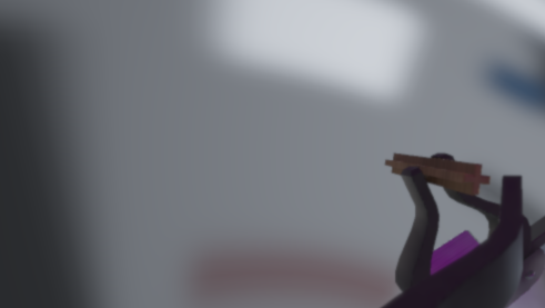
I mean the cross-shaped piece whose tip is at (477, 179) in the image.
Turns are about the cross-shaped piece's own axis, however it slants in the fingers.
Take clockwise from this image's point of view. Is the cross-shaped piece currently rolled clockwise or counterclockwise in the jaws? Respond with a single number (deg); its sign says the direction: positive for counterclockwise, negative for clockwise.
-31
